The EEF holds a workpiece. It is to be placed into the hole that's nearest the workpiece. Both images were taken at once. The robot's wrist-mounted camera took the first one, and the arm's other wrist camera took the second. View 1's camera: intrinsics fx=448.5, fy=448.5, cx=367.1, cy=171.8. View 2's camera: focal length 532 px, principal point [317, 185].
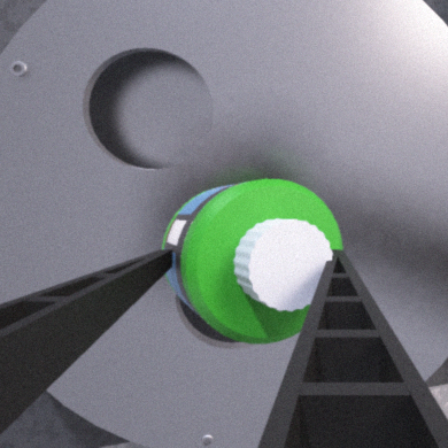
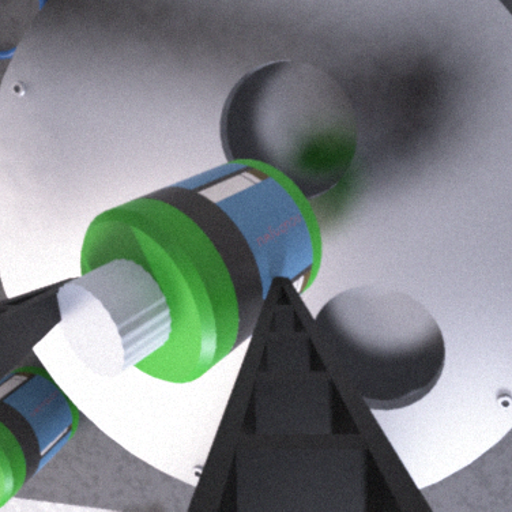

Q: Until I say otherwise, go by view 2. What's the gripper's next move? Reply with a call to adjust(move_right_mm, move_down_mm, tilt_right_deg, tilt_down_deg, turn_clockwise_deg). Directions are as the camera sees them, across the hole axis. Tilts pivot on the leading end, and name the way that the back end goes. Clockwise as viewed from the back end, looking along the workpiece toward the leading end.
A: adjust(-0.2, -24.3, 20, -7, 0)
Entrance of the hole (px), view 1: [236, 292]
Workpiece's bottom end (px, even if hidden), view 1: [228, 248]
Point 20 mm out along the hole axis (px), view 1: [232, 310]
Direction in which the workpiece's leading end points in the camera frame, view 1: [-0.53, 0.08, 0.84]
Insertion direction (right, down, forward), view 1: [-0.21, -0.05, 0.98]
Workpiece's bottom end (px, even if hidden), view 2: [262, 229]
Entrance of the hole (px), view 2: [286, 133]
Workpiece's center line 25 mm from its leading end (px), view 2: [200, 265]
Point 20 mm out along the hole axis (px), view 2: [268, 140]
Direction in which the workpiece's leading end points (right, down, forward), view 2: [0.53, -0.29, 0.80]
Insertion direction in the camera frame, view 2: [0.21, -0.20, 0.96]
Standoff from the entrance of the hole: 27.8 mm
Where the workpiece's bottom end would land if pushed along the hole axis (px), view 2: [288, 205]
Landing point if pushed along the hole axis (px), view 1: [234, 233]
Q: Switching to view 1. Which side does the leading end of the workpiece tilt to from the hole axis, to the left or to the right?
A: Left
